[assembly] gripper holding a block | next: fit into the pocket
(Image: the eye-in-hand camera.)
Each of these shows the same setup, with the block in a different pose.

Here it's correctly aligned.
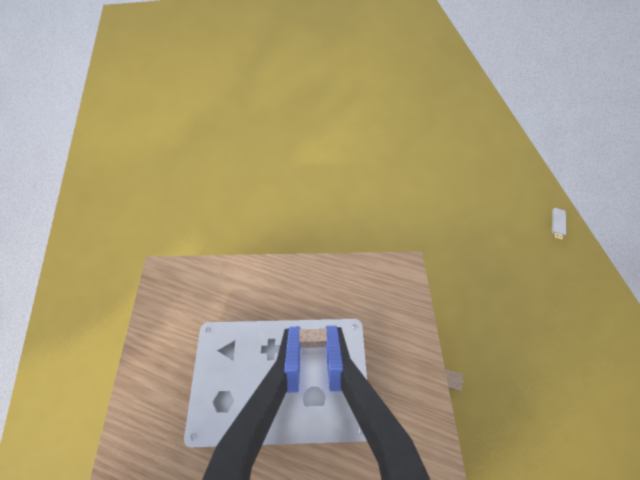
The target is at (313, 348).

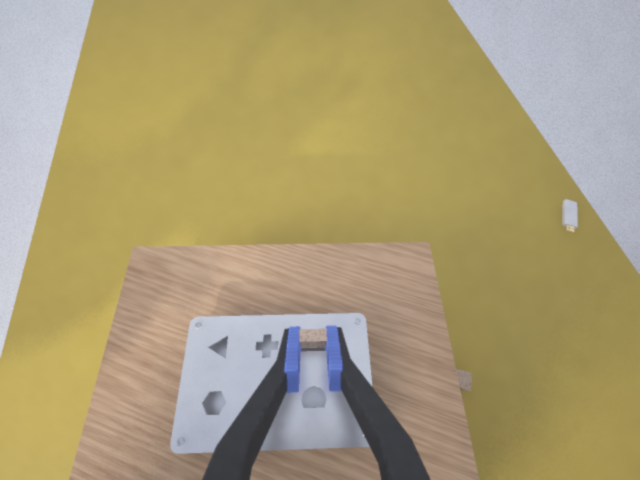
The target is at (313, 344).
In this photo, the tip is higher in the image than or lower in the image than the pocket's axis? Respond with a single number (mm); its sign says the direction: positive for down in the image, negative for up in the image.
0
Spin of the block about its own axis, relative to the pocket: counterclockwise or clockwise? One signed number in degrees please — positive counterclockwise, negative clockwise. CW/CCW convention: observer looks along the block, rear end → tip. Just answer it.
0
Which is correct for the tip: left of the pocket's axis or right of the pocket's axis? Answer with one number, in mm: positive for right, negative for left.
0
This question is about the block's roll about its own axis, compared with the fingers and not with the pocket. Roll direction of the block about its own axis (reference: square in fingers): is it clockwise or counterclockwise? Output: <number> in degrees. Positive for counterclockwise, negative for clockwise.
0
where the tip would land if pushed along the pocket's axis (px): (313, 343)
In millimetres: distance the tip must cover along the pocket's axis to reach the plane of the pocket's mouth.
Hard to tell from nearly end-on: about 0 to 16 mm. A look from the side would help.

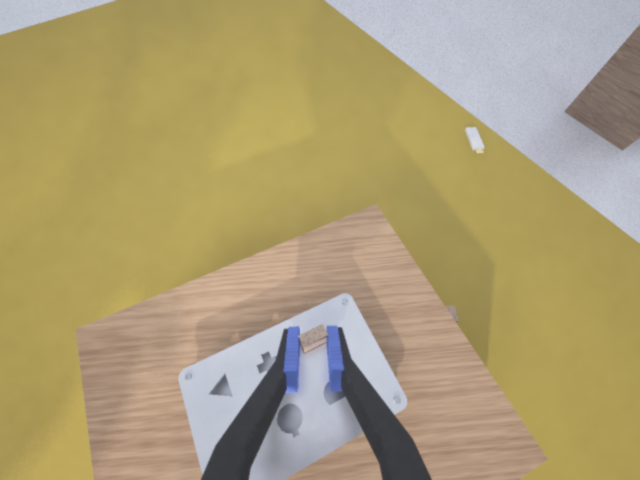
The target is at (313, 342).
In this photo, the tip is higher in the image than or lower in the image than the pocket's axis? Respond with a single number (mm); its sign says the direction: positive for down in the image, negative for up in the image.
0
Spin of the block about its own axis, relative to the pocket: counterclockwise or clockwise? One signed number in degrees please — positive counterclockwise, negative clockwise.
0
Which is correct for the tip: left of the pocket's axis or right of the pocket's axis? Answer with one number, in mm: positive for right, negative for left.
0
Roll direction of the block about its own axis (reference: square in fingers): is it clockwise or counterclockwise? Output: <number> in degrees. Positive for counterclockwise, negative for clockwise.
24
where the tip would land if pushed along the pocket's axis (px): (313, 342)
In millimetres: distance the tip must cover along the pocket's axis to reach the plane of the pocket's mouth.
Hard to tell from nearly end-on: about 0 to 9 mm. A look from the side would help.

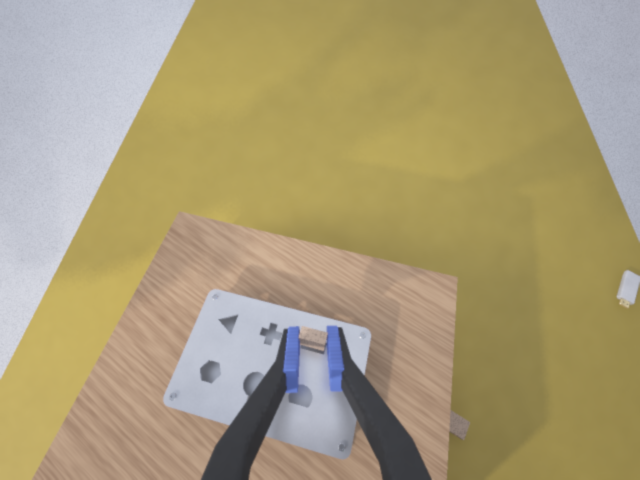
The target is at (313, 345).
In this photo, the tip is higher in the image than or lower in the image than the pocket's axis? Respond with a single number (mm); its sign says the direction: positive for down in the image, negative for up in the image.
0
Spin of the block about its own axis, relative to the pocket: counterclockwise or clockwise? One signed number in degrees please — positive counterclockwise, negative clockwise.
0
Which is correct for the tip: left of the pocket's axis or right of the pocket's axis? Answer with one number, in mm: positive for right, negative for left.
0
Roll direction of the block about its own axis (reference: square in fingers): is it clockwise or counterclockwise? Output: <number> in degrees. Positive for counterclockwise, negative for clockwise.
-16
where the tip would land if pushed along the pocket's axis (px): (313, 344)
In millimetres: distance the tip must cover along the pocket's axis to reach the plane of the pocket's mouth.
Hard to tell from nearly end-on: about 0 to 20 mm. A look from the side would help.

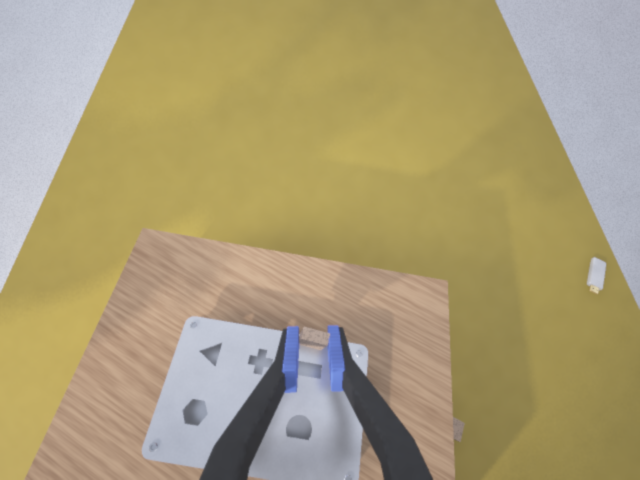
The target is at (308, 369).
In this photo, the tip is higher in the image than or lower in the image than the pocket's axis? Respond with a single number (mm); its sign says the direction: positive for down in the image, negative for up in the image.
-15
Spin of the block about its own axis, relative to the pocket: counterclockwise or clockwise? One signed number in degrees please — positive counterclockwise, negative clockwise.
-4
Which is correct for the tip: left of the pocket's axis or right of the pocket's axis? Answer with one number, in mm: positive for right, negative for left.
1
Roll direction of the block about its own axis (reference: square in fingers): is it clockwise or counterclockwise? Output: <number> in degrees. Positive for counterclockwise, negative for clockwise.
-15
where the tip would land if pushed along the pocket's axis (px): (310, 342)
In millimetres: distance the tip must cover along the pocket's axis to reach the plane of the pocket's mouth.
Hard to tell from nearly end-on: about 0 to 10 mm. A look from the side would help.

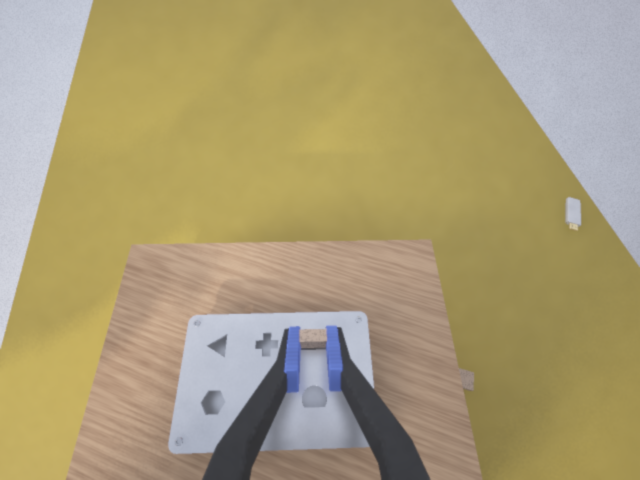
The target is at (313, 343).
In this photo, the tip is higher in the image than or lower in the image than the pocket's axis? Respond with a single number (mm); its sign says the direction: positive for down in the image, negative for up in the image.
0
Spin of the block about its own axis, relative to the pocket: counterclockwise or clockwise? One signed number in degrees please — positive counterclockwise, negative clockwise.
0
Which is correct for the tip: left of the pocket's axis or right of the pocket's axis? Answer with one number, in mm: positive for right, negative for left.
0
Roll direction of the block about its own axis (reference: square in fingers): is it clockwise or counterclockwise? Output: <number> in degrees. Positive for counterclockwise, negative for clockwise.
0
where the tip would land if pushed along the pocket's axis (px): (313, 342)
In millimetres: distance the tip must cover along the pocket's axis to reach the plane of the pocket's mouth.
Hard to tell from nearly end-on: about 0 to 12 mm. A look from the side would help.

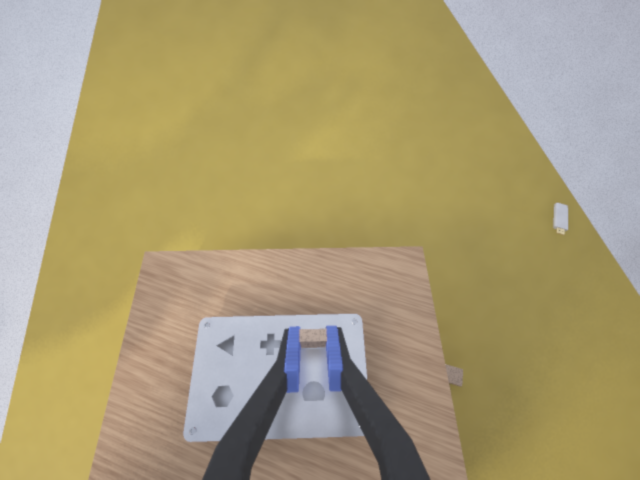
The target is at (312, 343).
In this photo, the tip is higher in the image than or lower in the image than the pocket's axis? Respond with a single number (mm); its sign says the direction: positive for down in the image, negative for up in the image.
3
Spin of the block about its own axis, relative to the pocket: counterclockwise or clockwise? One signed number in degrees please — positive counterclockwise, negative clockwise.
0
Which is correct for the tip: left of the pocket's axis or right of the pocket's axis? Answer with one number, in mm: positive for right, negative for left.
0
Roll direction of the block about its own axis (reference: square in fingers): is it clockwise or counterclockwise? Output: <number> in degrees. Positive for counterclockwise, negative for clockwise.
0
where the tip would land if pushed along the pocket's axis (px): (313, 347)
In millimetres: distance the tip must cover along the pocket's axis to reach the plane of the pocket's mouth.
Hard to tell from nearly end-on: about 10 to 33 mm. A look from the side would help.

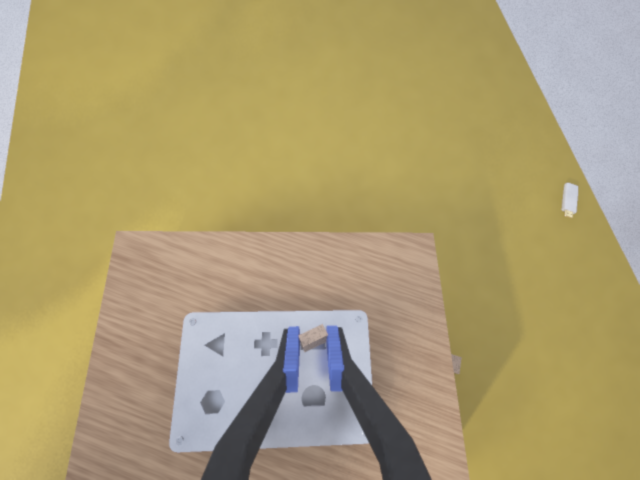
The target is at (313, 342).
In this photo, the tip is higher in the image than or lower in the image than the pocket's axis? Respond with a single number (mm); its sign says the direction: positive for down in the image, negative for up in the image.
0
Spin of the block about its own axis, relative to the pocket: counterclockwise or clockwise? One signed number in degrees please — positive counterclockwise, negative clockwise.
24
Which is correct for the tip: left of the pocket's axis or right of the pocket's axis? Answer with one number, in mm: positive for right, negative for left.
0
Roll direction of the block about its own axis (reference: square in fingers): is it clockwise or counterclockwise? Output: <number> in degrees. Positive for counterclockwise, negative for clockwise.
24
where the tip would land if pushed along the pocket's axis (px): (313, 342)
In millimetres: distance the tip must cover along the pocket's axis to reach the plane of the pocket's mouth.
Hard to tell from nearly end-on: about 0 to 11 mm. A look from the side would help.
